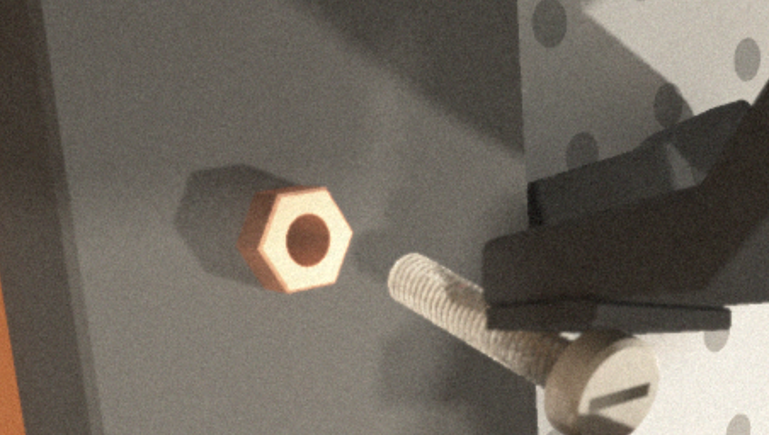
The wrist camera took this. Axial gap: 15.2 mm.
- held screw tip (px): (408, 277)
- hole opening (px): (308, 240)
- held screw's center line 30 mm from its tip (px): (591, 382)
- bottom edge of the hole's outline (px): (304, 267)
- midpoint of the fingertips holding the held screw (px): (554, 387)
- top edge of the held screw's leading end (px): (415, 252)
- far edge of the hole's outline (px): (330, 243)
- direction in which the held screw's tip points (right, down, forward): [-0.55, -0.40, 0.74]
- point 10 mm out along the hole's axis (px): (356, 246)
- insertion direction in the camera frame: [-0.58, -0.17, 0.80]
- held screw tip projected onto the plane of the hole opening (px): (332, 266)
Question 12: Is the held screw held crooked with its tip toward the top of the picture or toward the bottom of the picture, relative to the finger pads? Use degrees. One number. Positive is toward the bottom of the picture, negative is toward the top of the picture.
-24
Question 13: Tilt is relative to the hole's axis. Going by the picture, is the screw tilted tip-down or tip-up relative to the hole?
tip-up
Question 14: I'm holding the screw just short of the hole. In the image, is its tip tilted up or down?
Up
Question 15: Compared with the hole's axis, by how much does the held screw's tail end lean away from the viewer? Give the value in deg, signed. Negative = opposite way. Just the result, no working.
1
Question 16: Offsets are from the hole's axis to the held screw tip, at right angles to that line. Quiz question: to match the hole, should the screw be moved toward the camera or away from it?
Toward it
